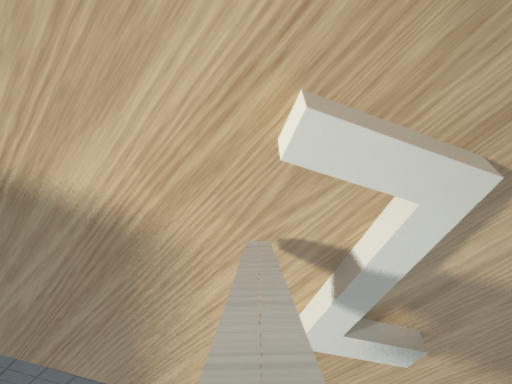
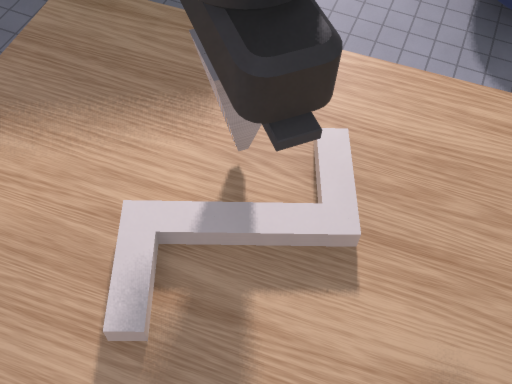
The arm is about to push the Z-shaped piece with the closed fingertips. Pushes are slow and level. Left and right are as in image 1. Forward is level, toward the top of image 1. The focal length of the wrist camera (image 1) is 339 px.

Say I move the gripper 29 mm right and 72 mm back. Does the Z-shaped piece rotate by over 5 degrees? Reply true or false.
true

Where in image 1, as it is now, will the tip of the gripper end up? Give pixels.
(315, 343)

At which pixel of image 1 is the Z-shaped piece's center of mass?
(370, 270)
